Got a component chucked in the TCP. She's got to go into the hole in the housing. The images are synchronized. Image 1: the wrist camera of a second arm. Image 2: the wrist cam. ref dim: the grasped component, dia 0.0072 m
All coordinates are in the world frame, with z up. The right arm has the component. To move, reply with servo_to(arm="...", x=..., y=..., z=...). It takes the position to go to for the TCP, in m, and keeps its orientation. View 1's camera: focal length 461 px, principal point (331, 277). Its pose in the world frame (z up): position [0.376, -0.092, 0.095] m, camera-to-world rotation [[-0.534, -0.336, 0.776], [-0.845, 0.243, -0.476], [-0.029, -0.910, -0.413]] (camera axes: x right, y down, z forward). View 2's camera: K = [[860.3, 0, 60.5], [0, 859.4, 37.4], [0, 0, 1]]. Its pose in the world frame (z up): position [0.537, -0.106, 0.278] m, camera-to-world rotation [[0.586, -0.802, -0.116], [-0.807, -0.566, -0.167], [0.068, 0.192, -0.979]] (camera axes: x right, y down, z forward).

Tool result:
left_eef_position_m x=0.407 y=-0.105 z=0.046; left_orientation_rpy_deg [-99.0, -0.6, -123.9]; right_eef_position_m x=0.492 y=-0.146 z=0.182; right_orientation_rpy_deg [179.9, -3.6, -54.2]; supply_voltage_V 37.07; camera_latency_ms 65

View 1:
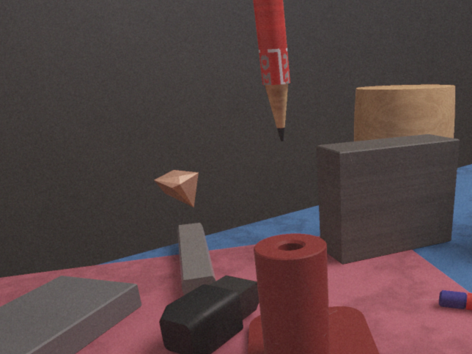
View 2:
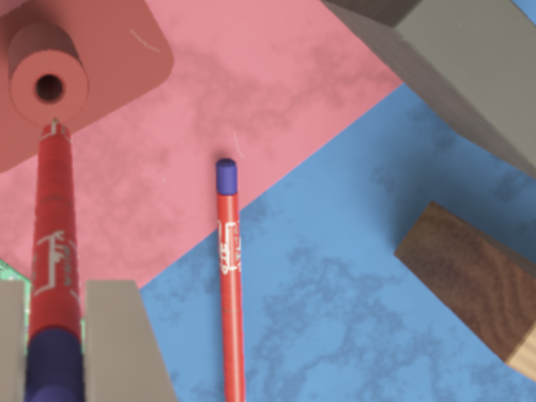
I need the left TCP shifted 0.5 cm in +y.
servo_to(arm="left", x=0.407, y=-0.100, z=0.046)
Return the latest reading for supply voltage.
37.07 V
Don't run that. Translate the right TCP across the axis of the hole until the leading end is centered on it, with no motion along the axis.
servo_to(arm="right", x=0.492, y=-0.146, z=0.182)
